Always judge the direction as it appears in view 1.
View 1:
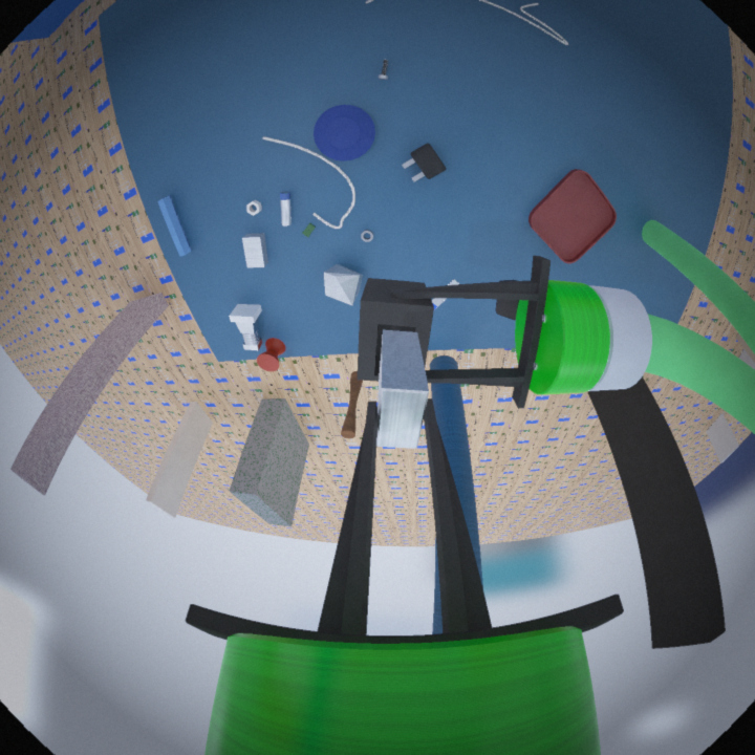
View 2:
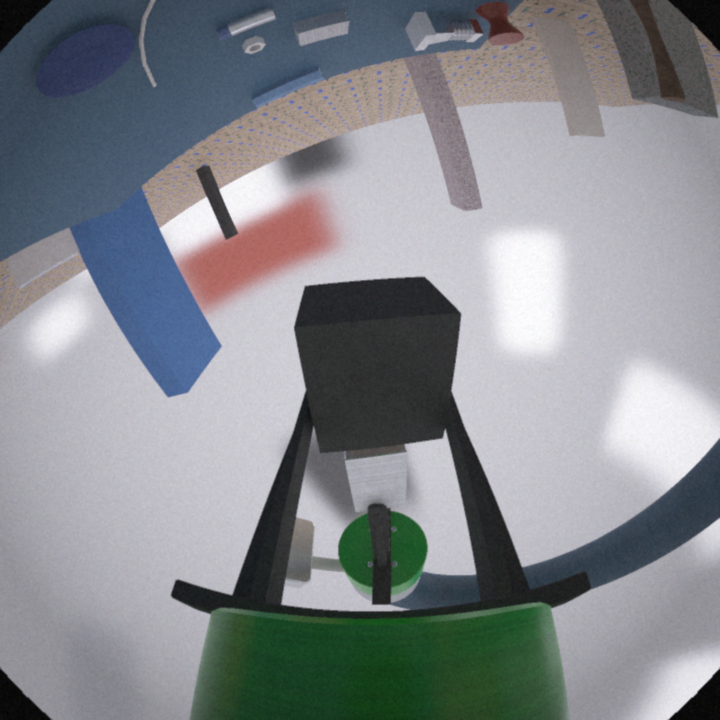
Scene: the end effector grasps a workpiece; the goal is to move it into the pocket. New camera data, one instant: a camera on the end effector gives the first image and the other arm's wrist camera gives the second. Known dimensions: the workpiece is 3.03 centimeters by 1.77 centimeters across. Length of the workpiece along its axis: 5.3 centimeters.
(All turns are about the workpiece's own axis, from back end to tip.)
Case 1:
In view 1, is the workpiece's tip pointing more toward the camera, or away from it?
away

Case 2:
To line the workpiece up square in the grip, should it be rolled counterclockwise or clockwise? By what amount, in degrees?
counterclockwise, 8 degrees

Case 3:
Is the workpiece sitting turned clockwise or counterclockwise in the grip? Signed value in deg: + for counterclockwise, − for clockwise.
-8

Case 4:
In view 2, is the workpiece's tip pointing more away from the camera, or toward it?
toward
